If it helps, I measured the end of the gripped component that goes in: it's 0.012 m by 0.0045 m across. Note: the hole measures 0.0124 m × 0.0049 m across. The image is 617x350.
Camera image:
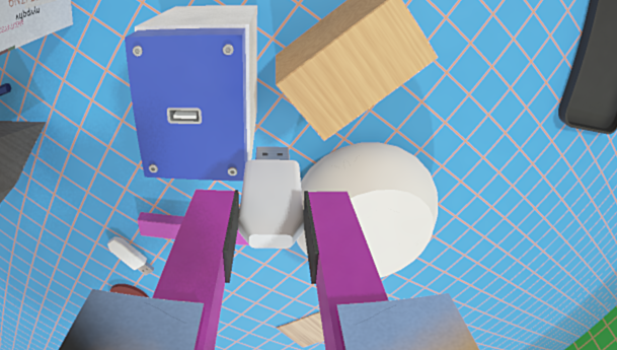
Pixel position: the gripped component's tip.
[272, 151]
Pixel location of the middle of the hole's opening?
[184, 115]
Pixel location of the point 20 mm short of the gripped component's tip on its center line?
[271, 182]
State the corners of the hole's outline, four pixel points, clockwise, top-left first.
[169, 110], [198, 110], [199, 121], [170, 120]
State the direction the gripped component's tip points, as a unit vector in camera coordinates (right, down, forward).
[0.00, -0.42, 0.91]
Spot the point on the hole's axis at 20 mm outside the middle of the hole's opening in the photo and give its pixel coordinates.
[171, 138]
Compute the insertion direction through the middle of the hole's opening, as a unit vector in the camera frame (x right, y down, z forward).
[-0.01, -0.40, 0.92]
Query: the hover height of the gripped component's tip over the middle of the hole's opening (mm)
14.3 mm
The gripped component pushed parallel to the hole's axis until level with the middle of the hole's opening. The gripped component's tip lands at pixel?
[272, 134]
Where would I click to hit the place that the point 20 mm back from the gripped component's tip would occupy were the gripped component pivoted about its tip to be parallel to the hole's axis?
[272, 181]
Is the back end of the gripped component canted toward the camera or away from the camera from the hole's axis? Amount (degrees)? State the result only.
away, 1 deg
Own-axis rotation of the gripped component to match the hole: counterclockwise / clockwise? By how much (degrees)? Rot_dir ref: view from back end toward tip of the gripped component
0 deg
